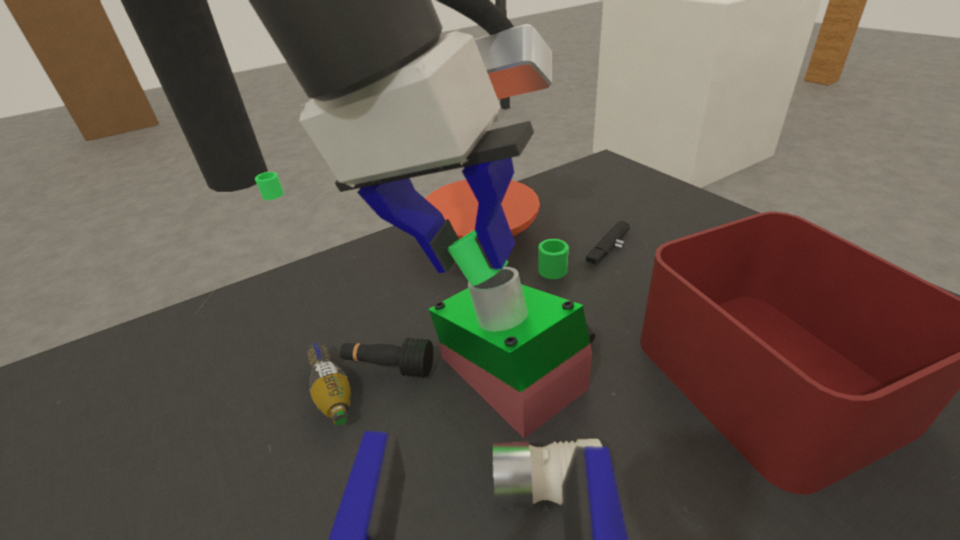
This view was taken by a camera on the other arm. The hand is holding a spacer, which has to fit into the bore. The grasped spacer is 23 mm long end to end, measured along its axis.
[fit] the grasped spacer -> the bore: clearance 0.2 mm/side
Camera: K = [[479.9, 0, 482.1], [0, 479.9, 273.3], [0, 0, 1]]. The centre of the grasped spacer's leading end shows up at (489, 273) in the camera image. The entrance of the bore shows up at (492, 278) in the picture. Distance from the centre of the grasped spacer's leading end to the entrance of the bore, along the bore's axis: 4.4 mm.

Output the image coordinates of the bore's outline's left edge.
(471, 284)
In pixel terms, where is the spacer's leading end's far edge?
(490, 269)
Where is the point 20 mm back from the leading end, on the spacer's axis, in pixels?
(468, 241)
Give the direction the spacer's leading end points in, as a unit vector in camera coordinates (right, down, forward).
[0.54, 0.83, 0.16]
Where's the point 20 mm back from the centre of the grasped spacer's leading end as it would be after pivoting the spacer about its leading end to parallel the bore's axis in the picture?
(480, 238)
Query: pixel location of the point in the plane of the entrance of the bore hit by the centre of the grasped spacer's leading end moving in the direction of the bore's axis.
(491, 280)
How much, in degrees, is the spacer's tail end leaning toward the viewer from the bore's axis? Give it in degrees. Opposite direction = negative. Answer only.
-13.1
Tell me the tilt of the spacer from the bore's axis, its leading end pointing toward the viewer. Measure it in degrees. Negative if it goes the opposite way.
13.1
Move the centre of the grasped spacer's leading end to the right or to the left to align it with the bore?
right
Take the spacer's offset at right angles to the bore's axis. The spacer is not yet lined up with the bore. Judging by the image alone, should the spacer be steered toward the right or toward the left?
Toward the right
